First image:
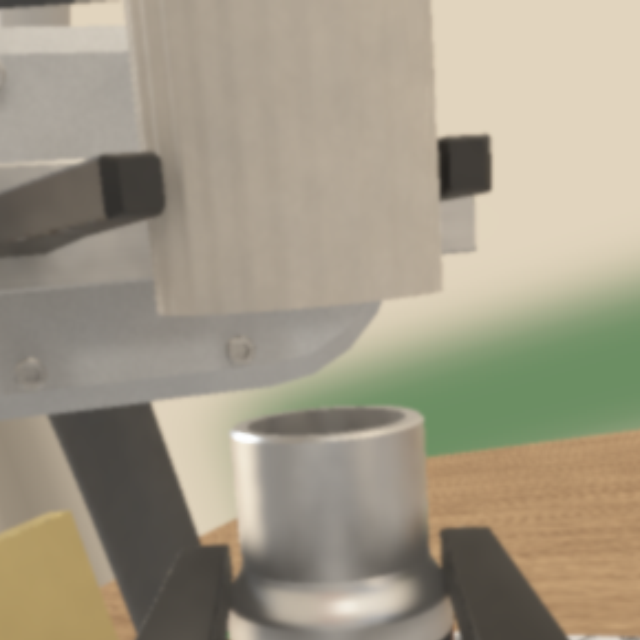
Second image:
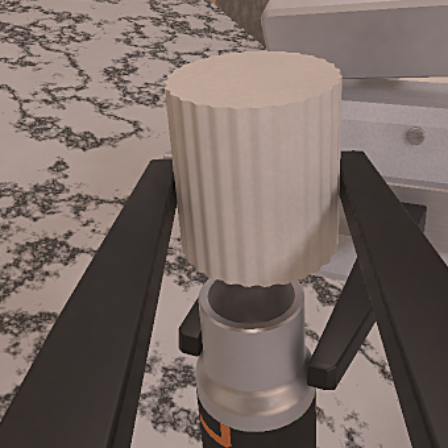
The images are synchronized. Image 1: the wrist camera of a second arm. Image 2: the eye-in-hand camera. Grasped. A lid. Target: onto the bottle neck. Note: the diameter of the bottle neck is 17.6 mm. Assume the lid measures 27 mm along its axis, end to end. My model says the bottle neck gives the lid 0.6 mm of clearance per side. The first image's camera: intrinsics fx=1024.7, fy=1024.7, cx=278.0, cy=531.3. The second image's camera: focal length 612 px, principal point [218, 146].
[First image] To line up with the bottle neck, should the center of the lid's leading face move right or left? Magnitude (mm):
right, 1.5 mm
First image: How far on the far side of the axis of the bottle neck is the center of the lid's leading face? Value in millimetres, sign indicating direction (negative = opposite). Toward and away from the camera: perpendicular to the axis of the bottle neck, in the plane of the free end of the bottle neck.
-0.9
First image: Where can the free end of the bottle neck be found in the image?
[325, 420]
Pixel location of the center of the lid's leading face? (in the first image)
[299, 301]
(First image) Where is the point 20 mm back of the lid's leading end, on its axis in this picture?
[280, 52]
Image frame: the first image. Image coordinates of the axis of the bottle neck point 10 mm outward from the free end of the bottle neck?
[317, 308]
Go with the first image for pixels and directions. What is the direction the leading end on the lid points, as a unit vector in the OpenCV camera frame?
[0.08, 0.96, 0.26]
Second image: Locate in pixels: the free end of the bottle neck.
[251, 293]
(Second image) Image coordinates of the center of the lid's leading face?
[259, 237]
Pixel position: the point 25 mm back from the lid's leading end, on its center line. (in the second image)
[252, 88]
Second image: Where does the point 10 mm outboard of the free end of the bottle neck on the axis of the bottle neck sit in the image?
[248, 243]
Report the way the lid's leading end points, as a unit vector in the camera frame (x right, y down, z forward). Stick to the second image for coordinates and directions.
[0.07, 0.91, 0.42]
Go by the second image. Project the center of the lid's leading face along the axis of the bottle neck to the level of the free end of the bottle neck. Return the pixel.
[261, 292]
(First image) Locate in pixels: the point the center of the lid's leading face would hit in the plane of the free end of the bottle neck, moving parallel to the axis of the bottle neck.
[308, 423]
